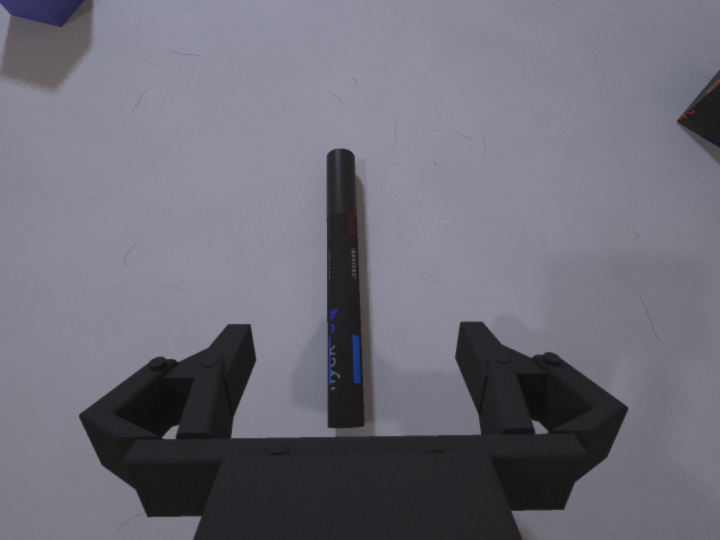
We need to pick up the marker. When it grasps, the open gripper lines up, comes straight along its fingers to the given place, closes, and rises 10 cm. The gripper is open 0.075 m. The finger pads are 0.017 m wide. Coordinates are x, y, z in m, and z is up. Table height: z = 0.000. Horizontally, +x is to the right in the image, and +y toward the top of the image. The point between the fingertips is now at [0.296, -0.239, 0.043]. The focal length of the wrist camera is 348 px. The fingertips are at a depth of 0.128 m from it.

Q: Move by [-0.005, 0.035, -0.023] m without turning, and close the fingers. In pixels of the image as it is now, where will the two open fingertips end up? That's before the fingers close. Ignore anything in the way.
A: [264, 272] and [425, 271]

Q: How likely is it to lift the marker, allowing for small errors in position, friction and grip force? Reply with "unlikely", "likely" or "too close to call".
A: unlikely

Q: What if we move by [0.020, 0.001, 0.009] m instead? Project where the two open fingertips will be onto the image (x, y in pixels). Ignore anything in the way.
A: [305, 335] and [523, 333]

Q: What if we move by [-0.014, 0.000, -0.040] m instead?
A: [246, 354] and [404, 353]
